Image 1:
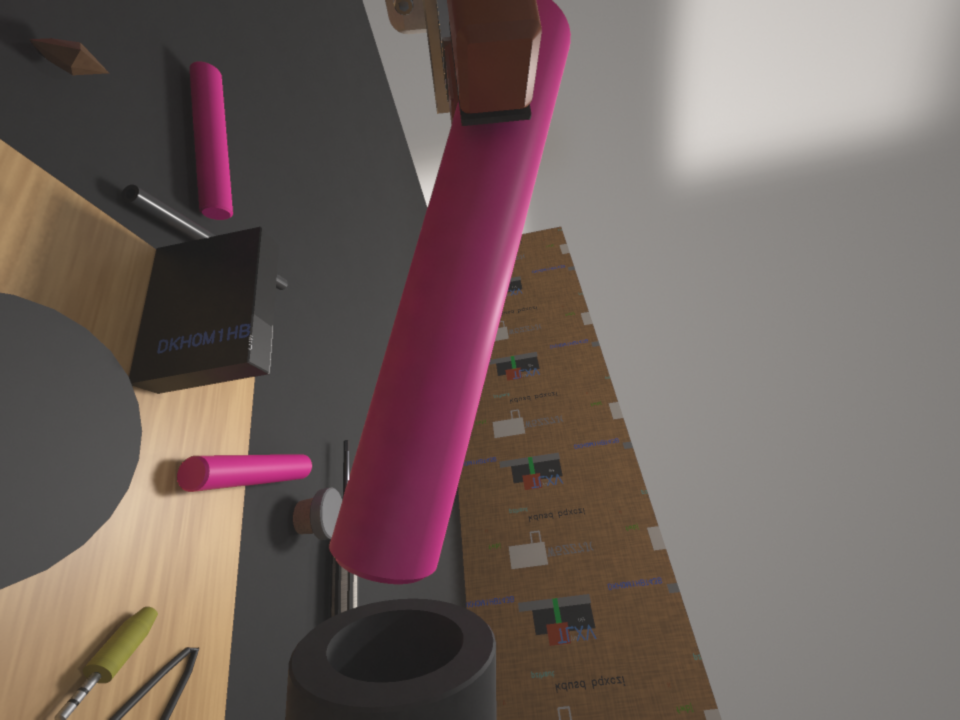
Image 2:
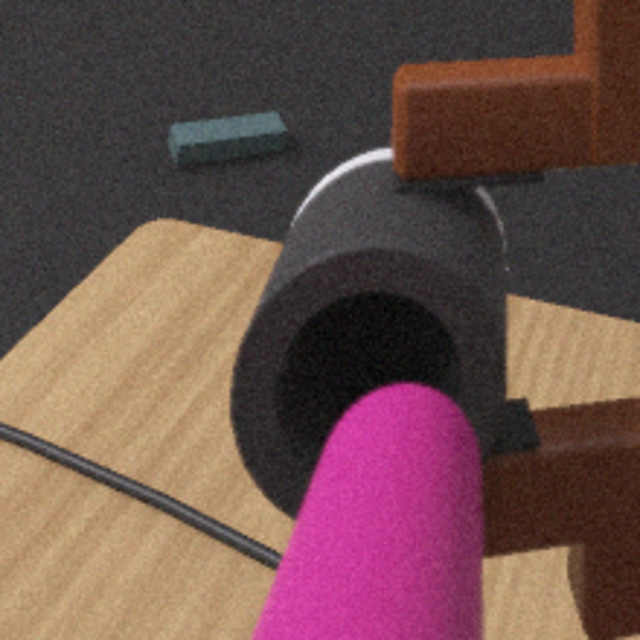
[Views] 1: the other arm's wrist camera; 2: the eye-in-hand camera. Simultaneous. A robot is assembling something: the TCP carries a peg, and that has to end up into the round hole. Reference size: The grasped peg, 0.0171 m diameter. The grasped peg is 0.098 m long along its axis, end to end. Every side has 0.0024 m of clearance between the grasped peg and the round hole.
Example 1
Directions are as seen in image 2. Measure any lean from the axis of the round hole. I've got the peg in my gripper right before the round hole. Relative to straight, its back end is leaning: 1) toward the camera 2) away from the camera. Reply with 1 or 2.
1
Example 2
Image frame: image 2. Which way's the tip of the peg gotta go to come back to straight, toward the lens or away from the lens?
Toward
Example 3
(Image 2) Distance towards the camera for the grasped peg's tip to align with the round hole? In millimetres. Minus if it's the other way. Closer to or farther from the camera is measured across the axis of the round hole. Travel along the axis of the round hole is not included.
1.1
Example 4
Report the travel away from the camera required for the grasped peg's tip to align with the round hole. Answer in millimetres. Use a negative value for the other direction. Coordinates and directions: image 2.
-1.1
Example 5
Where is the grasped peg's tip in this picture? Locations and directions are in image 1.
(382, 561)
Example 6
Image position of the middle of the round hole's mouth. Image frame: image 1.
(397, 640)
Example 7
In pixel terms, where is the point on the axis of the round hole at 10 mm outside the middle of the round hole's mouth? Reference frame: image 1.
(399, 575)
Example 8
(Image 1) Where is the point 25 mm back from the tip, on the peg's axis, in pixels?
(424, 407)
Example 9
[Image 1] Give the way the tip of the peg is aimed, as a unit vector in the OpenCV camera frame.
[-0.25, 0.96, -0.13]
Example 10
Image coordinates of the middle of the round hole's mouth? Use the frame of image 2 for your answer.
(369, 390)
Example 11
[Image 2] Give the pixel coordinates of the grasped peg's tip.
(400, 475)
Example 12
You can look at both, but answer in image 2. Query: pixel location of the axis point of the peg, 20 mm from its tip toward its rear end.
(387, 546)
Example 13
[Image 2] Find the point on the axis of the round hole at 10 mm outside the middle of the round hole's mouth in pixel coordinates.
(359, 439)
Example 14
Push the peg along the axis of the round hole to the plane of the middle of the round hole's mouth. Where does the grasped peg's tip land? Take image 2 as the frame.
(410, 405)
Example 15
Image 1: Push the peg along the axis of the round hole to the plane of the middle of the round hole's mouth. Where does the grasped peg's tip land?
(379, 656)
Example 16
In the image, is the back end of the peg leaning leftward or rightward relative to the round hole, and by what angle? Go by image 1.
Rightward, 14°
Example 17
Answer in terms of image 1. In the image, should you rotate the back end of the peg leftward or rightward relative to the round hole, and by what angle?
Leftward, 14°
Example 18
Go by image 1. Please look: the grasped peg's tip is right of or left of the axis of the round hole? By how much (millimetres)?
2.7 mm left
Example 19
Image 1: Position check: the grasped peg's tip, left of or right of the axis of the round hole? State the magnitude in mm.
2.7 mm left
